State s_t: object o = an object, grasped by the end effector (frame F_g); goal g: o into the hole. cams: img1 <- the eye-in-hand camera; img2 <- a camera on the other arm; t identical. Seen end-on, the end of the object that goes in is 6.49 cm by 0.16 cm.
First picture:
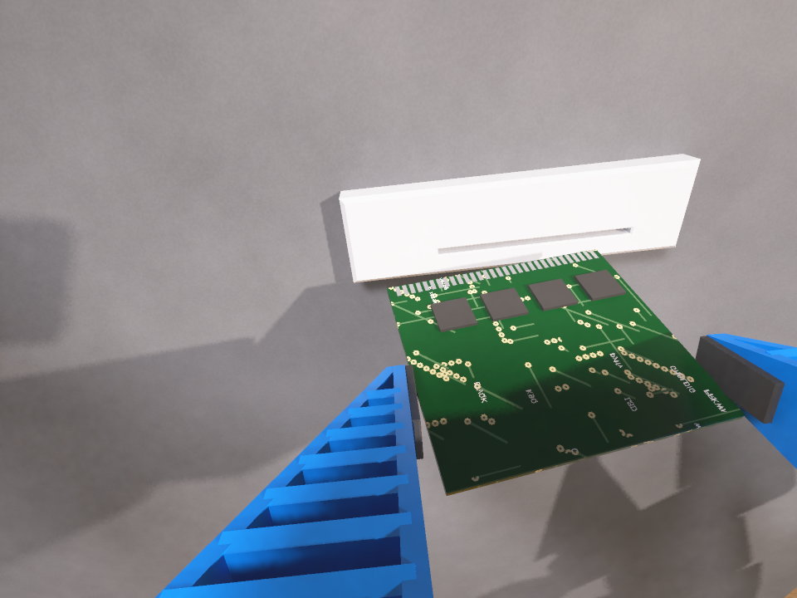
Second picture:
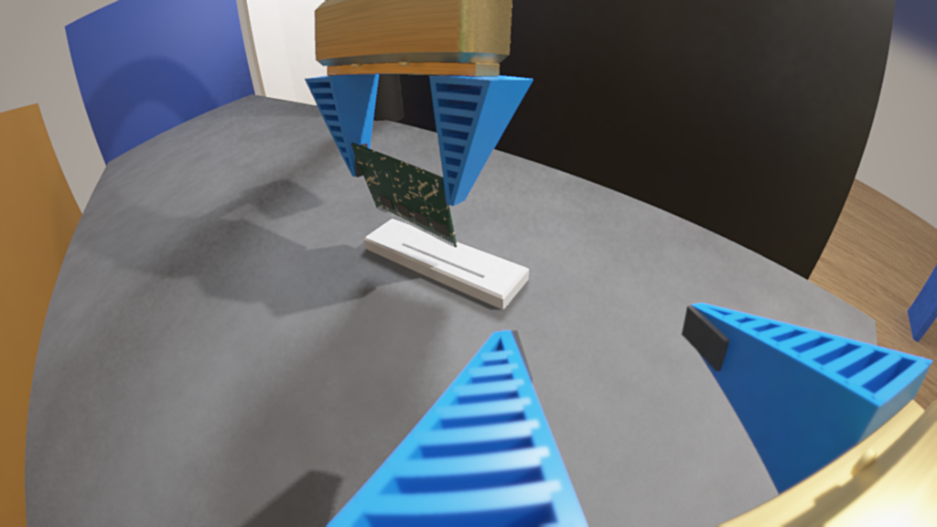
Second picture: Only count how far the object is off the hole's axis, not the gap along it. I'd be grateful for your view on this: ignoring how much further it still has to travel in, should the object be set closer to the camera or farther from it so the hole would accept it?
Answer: closer

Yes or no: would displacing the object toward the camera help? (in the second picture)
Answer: Yes

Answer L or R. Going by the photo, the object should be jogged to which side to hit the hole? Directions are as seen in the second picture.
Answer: R

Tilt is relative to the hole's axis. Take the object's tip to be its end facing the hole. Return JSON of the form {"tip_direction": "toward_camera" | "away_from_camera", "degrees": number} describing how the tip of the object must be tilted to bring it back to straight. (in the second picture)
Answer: {"tip_direction": "toward_camera", "degrees": 17.0}

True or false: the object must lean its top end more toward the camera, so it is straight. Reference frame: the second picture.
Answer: False

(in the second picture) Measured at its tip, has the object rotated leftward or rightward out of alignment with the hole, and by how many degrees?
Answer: Rightward, 5.4°

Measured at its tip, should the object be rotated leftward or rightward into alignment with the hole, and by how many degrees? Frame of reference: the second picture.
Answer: Leftward, 5.4°
